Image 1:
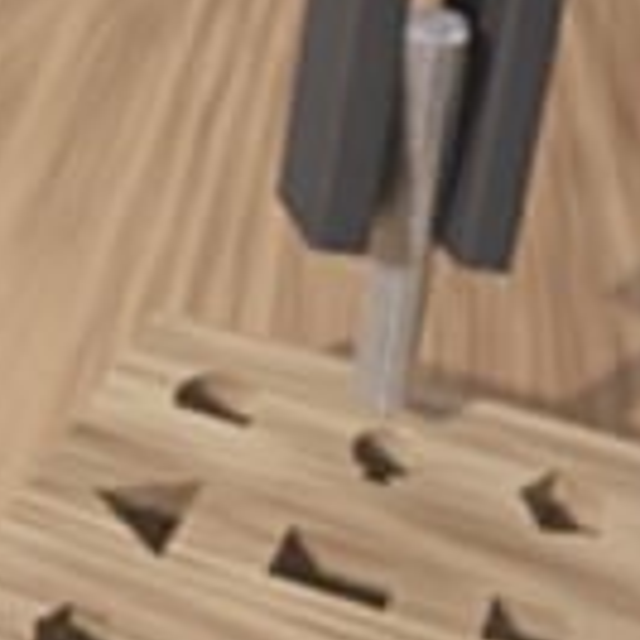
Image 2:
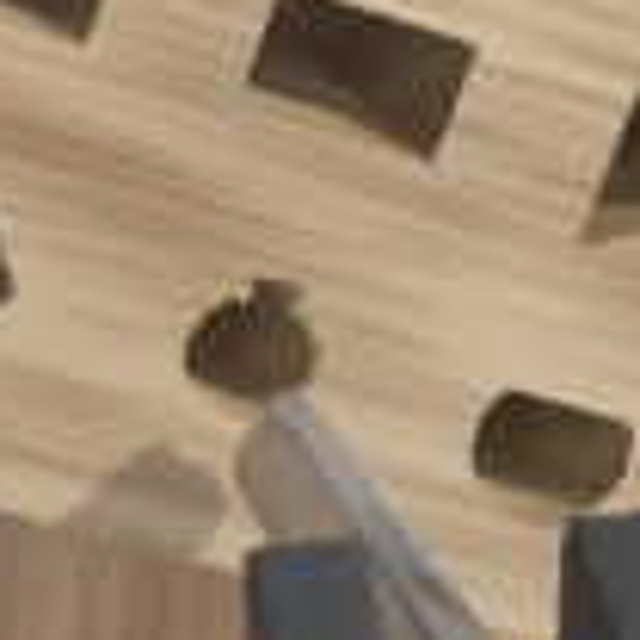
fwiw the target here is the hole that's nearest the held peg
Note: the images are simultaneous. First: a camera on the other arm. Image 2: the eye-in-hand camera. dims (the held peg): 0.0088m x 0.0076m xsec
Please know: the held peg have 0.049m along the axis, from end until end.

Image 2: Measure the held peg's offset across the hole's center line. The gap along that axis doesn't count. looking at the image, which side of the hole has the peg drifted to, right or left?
right
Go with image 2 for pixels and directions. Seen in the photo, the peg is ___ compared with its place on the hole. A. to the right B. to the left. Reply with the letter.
A
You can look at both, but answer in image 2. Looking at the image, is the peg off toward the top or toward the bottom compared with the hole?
It's off toward the bottom of the image.
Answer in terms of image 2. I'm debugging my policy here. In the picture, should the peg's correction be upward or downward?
Upward
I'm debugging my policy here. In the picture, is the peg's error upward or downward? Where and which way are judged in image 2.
Downward
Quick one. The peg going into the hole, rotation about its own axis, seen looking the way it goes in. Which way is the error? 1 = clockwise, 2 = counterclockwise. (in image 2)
2
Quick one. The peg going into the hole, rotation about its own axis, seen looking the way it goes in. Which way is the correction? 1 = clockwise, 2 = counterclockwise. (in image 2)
1
